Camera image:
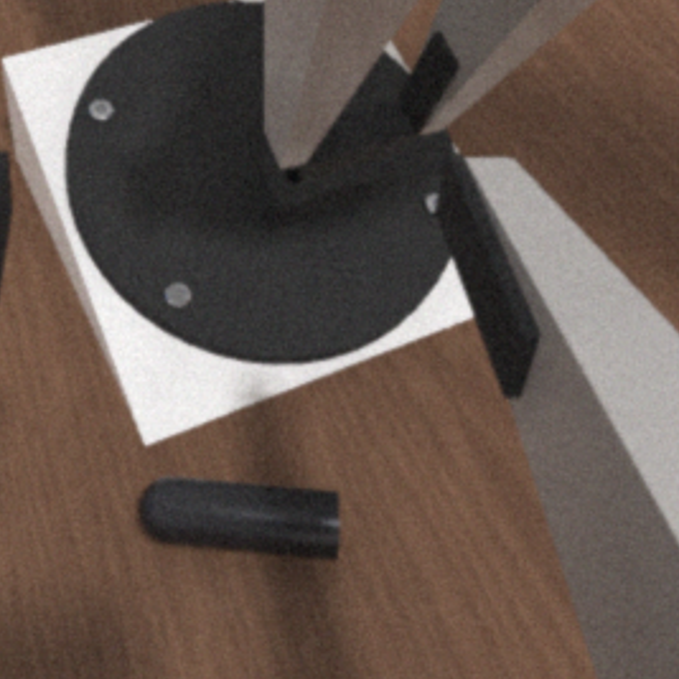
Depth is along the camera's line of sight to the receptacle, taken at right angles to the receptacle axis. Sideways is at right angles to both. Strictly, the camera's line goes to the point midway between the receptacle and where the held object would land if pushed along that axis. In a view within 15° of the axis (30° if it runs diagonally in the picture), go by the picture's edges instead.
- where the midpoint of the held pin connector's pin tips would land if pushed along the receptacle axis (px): (329, 182)
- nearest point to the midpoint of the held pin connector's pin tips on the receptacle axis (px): (328, 150)
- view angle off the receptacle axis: 32 degrees
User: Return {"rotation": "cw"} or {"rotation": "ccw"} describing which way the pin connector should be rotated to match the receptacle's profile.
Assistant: {"rotation": "ccw"}
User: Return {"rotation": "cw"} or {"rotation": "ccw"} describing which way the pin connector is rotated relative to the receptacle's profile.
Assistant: {"rotation": "cw"}
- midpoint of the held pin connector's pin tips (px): (337, 166)
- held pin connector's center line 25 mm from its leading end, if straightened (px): (364, 115)
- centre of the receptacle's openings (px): (320, 166)
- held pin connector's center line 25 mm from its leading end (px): (357, 130)
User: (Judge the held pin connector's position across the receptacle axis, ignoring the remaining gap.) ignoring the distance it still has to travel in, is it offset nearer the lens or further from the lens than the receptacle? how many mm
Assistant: nearer the lens, 3.0 mm
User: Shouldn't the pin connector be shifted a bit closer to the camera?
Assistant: No
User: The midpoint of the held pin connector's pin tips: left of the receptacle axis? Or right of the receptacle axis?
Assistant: right
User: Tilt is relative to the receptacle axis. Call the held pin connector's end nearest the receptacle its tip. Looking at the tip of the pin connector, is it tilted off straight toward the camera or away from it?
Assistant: Away
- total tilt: 10 degrees
